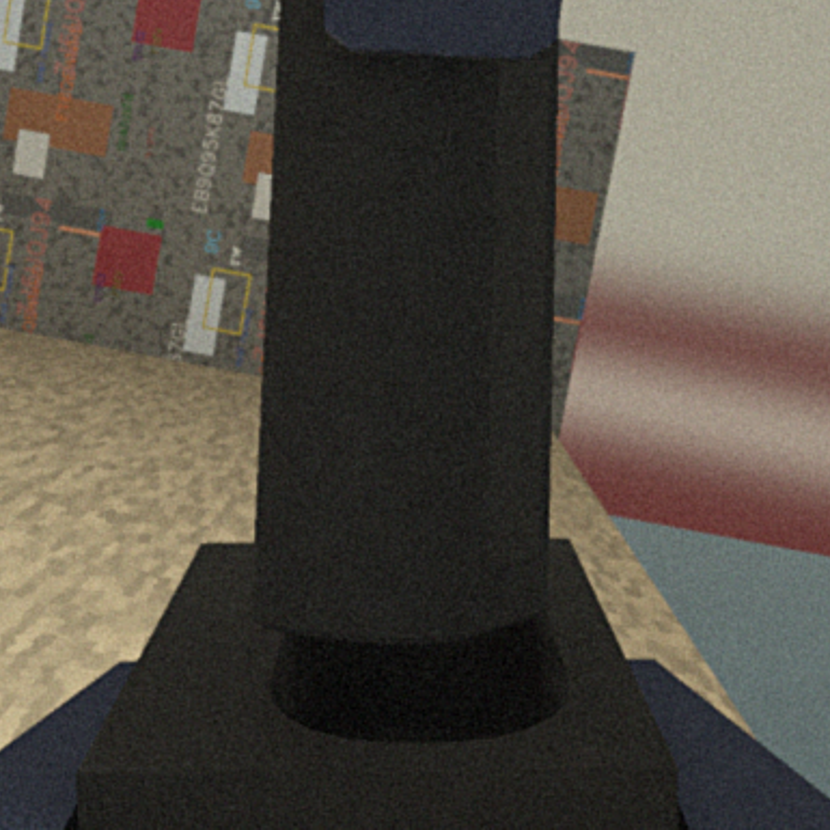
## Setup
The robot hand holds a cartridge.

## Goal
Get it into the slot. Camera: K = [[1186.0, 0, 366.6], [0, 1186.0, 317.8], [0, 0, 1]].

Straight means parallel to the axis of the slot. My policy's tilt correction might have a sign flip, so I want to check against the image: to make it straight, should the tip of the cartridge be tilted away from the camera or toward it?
The tip should be tilted away from the camera.
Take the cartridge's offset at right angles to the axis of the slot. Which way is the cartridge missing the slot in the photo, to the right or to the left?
It's missing it to the left.
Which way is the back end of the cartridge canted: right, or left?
It's canted right.
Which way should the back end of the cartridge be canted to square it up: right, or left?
It should be canted left.
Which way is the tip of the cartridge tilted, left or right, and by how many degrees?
Left, 3 degrees
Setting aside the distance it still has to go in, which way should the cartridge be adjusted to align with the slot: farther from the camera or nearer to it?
Farther
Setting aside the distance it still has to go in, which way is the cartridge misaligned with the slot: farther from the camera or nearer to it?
Nearer
